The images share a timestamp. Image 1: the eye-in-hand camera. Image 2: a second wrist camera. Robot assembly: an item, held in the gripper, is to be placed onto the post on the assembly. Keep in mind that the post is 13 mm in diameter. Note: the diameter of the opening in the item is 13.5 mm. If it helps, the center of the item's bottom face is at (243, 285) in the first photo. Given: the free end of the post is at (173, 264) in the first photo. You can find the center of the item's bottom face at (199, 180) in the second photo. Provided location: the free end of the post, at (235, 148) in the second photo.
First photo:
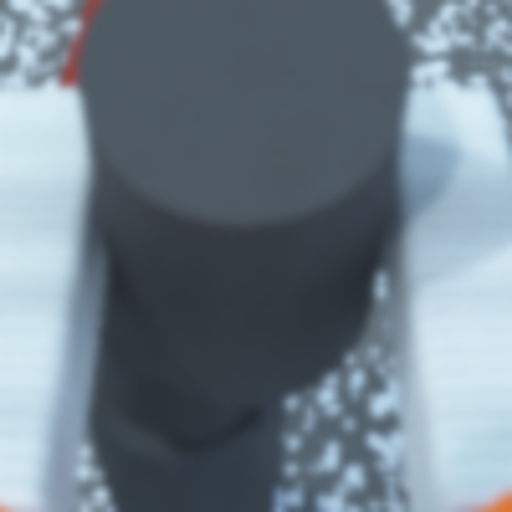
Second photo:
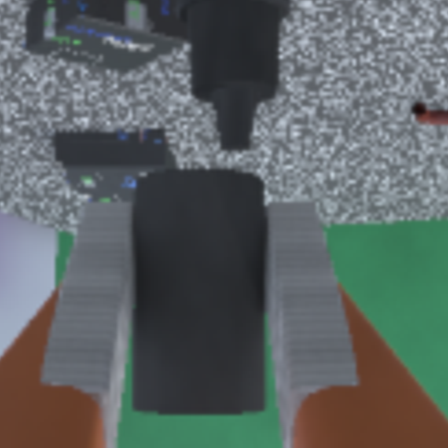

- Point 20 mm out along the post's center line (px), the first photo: (161, 131)
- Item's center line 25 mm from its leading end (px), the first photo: (244, 106)
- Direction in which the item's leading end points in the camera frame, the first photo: [0.02, 0.58, 0.81]
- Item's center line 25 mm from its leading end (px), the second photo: (199, 378)
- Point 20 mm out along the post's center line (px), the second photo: (236, 300)
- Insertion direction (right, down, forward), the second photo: [0.01, -0.95, 0.30]
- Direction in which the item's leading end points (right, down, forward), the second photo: [0.01, -0.95, 0.30]
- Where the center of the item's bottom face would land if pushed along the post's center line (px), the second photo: (200, 143)
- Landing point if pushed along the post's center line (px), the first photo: (243, 312)
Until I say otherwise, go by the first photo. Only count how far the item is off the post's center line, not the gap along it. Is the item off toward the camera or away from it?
toward
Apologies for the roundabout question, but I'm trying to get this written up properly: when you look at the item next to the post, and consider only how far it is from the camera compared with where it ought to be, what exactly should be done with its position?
Move it farther from the camera
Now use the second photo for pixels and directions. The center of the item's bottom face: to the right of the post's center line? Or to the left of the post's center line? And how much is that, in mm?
Left, 5 mm
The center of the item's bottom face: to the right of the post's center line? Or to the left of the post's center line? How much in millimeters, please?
Left, 5 mm
